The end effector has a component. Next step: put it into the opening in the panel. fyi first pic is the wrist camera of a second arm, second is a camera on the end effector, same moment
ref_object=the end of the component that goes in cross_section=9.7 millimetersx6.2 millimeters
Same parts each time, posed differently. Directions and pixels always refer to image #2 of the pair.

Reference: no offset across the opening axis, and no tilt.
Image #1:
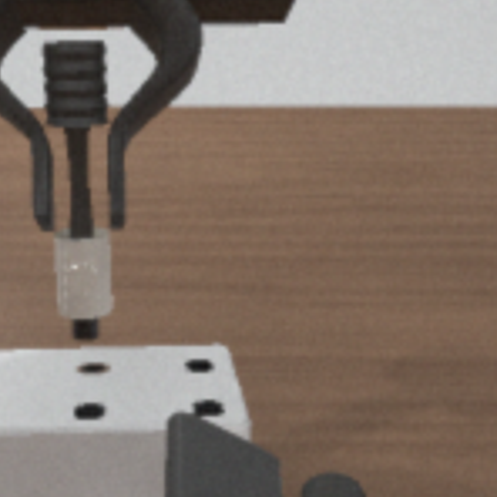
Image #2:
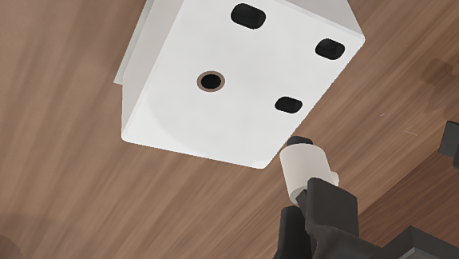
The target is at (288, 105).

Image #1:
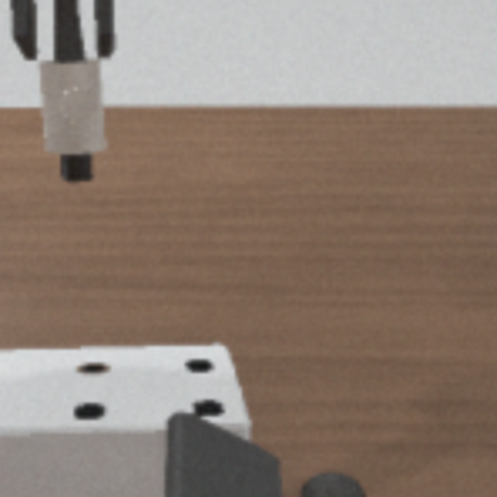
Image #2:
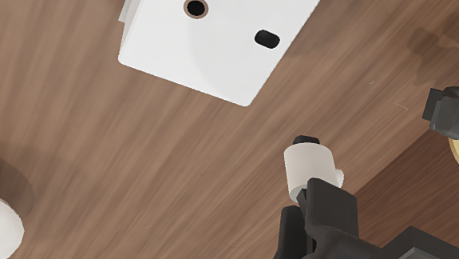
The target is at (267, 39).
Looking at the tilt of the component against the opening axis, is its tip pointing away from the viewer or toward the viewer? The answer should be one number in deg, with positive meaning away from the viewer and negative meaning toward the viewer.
-1
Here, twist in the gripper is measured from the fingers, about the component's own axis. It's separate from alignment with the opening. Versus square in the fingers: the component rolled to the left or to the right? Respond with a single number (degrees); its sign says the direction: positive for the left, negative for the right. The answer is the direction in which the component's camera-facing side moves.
11
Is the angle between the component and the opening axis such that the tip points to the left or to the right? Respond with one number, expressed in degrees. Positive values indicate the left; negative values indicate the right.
-1
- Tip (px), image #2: (305, 141)
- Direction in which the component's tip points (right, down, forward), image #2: [-0.14, -0.76, 0.63]
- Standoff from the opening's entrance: 57 mm

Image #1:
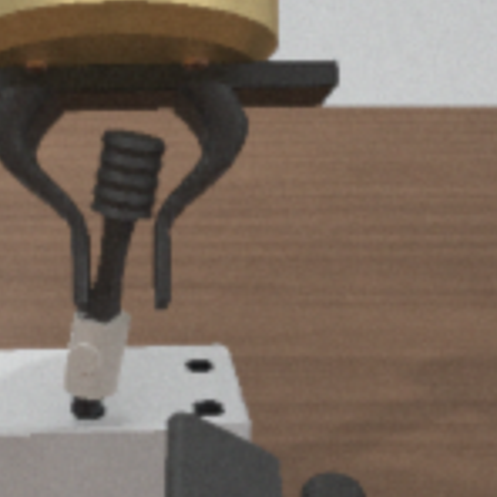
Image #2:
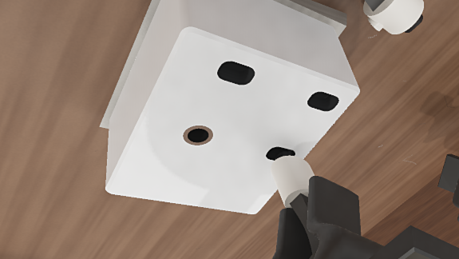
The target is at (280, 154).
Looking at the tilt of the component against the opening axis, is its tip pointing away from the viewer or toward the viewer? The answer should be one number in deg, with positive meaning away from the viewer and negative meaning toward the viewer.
9
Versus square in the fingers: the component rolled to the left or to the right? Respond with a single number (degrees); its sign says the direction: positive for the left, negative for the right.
-16
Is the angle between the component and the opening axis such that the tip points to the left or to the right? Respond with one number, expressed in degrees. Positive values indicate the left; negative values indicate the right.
7
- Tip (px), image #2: (286, 159)
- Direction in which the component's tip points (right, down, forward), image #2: [-0.33, -0.62, 0.71]
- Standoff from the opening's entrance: 1 mm
